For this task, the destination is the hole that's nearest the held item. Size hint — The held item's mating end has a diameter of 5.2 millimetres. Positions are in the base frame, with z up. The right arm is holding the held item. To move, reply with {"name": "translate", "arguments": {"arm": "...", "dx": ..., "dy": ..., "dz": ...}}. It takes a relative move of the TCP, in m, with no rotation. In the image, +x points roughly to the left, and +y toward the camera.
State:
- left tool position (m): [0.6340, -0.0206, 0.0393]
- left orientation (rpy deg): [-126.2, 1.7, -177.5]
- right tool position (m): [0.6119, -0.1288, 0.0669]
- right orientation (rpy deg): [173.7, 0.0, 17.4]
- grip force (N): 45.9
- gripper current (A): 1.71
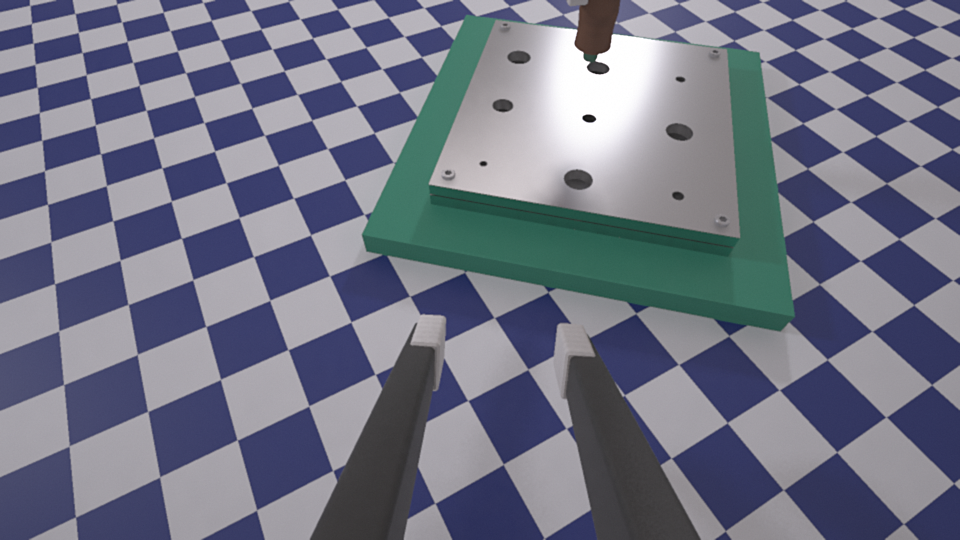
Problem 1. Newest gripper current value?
1.71 A
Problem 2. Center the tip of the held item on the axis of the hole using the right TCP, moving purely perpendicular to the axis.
{"name": "translate", "arguments": {"arm": "right", "dx": -0.0042, "dy": -0.0013, "dz": 0.0000}}
